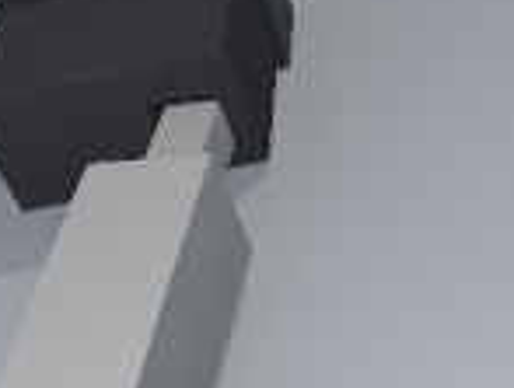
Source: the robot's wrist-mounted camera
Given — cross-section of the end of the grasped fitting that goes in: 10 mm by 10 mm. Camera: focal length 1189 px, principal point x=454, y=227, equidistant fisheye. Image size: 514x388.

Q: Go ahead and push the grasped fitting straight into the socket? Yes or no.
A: No. Tilt the grasped fitting's back end 8° right and 5° to the near side, pivoting on its tip. Move the grasped fitting 2 mm left and 3 mm to the far side. Then guide it straight in.
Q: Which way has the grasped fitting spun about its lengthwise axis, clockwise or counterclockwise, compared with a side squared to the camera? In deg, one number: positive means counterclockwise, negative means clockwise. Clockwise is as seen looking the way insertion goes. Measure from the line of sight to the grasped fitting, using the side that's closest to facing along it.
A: +33
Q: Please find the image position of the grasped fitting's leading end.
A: x=200, y=124
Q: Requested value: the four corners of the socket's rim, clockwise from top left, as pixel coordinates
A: x=146, y=108, x=205, y=94, x=225, y=141, x=168, y=153
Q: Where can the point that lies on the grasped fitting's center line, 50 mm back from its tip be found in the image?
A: x=118, y=362
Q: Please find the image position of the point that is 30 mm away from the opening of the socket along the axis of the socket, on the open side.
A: x=166, y=250
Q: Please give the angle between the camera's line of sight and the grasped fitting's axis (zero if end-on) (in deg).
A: 45°
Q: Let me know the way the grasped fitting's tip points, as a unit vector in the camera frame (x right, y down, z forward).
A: [0.09, -0.73, 0.68]
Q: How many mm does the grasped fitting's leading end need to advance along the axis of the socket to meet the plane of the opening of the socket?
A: 2 mm
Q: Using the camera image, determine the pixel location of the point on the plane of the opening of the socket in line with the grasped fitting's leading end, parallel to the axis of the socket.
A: x=201, y=115
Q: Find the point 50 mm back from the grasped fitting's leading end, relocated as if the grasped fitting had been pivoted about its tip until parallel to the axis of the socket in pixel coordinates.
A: x=169, y=355
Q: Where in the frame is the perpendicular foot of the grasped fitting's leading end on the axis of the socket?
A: x=184, y=133
